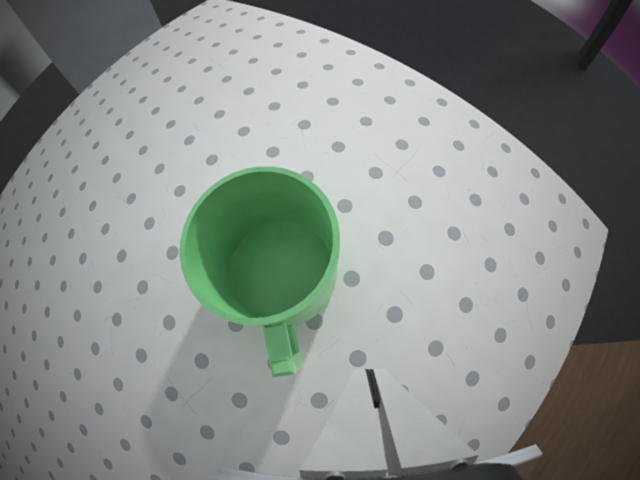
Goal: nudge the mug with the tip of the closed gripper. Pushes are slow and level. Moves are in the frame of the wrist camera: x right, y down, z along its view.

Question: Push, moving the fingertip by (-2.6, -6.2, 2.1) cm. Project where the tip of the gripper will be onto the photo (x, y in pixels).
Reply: (315, 246)

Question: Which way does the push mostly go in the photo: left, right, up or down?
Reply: up

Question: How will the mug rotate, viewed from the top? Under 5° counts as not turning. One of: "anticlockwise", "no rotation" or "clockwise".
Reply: anticlockwise
